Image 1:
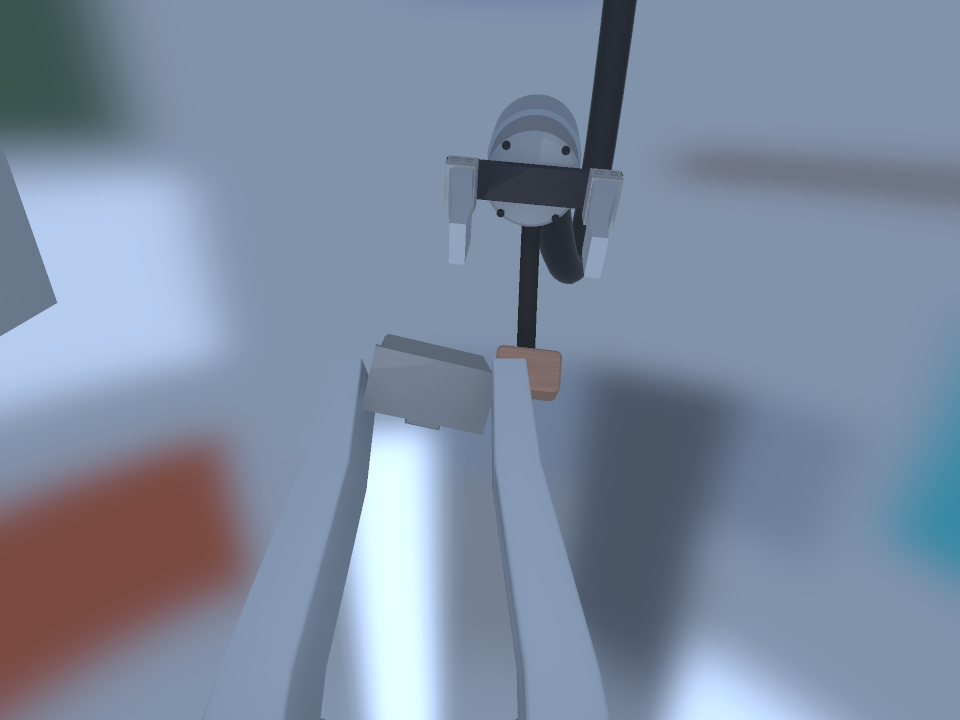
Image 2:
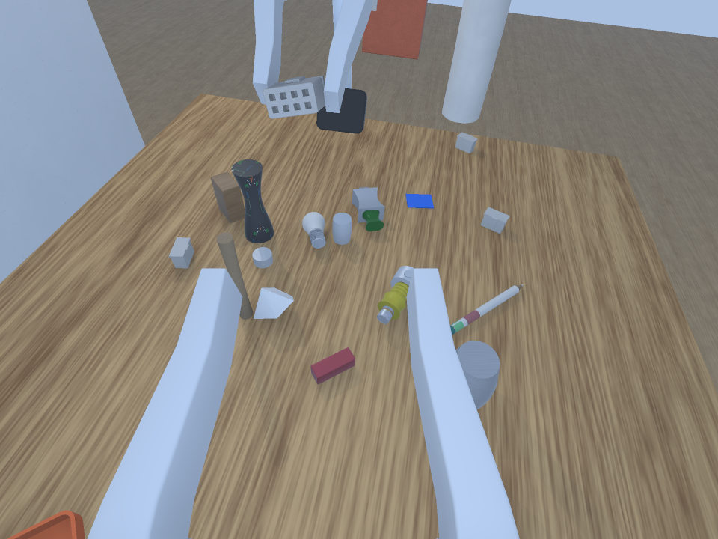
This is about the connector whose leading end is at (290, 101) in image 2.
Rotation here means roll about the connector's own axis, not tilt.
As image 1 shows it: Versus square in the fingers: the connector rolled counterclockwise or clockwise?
clockwise

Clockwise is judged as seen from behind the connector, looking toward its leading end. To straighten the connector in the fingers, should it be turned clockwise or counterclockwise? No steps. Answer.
counterclockwise

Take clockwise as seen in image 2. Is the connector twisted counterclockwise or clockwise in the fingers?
counterclockwise

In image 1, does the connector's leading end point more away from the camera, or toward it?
away
